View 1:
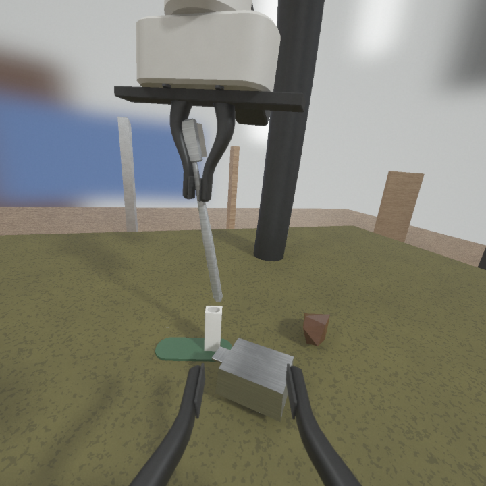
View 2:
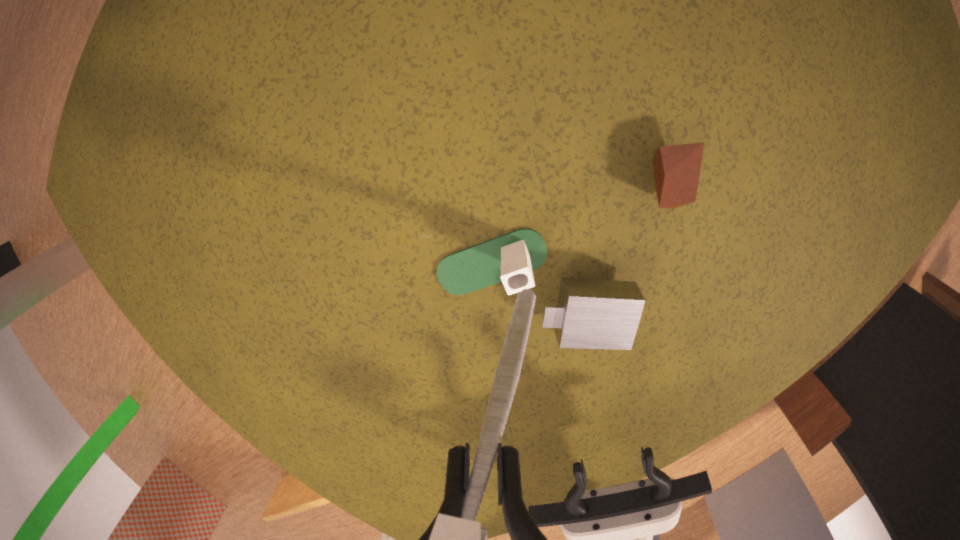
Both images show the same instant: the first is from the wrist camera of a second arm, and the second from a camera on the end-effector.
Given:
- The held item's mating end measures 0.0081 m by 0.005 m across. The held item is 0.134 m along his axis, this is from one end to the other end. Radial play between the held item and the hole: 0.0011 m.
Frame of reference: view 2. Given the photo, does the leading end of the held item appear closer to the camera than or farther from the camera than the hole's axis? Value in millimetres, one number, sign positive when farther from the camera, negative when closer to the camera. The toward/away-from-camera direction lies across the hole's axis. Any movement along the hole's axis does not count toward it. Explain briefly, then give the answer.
View 2: leading end at (527, 291), hole at (517, 281)
View 1: leading end at (218, 301), hole at (213, 309)
Let g be the gap along the axis, d the offset away from view 2's camera, and s the offset to the right in view 2
s ≈ 4.0 mm
In view 2 it looks 5.0 mm out along the axis: 0.44 g + 0.9 d - 0.02 s = 5.0
In view 1 it looks 6.7 mm out along the axis: 0.83 g - 0.53 d - 0.16 s = 6.7
Solving: g = 9.5 mm, d = 1.0 mm
Answer: 1.0
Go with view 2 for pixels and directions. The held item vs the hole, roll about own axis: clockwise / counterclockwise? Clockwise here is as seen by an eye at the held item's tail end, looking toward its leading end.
clockwise
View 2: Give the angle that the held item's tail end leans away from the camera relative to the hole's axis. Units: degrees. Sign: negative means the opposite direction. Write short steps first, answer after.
Leading end at (527, 291)
50 mm back along its center line: (509, 367)
If it were straight, that would be at (536, 361)
The difference has a component of 5.1 px farther from the camera
At about 2.32 px/mm, that's 5.1 / 2.32 = 2.2 mm
Its tail end leans asin(2.2 / 50) = 3° that way, so its leading end points closer to the camera
Answer: 3
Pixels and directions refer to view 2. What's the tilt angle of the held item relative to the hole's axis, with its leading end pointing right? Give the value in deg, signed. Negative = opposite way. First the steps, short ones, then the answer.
Leading end at (527, 291)
50 mm back along its center line: (509, 367)
If it were straight, that would be at (536, 361)
The difference has a component of 27.5 px left
At about 3.0 px/mm, that's 27.5 / 3.0 = 9.2 mm
Its tail end leans asin(9.2 / 50) = 11° that way, so its leading end points right
Answer: 11
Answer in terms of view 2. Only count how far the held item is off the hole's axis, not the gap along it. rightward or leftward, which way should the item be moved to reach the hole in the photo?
leftward
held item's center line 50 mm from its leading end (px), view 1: (208, 243)
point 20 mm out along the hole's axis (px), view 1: (214, 288)
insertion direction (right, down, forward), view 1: [-0.07, 0.95, 0.31]
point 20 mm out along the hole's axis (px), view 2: (519, 302)
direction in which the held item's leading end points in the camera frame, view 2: [0.23, -0.46, 0.86]
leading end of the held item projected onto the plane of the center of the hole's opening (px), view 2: (526, 282)
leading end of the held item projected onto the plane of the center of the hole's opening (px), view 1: (218, 311)
